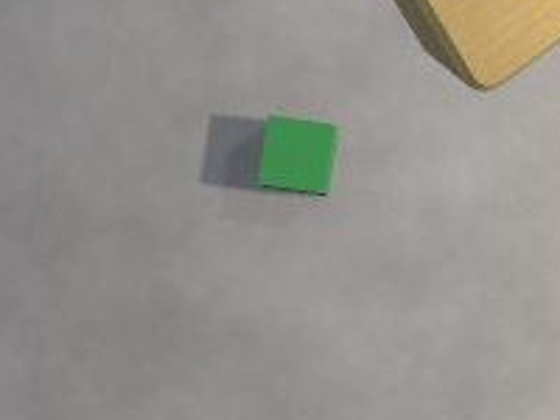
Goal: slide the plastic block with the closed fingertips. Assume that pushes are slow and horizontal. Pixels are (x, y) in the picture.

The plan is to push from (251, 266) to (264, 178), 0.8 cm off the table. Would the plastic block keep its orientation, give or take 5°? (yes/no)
no
